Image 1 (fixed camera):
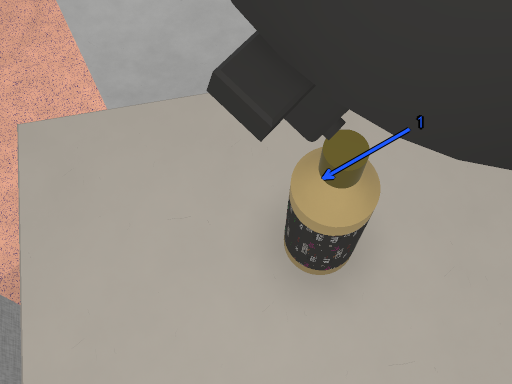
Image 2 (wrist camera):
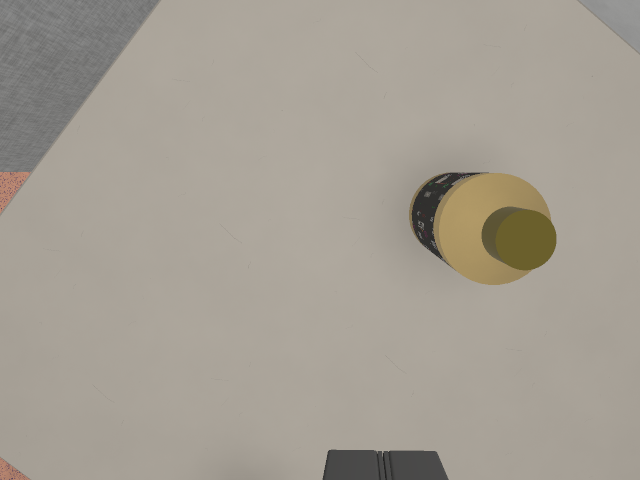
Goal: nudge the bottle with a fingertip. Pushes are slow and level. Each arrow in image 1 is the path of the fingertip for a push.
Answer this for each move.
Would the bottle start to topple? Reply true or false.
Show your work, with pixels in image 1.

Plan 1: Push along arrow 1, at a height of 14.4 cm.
Center of mass: (327, 211)
Path: (408, 129) to (324, 177)
The push is 14.4 cm up, and the edge of the base is 3.0 cm past the center of mass.
Tipping takes table friction over about 0.2, and most tables have more.
Answer: true
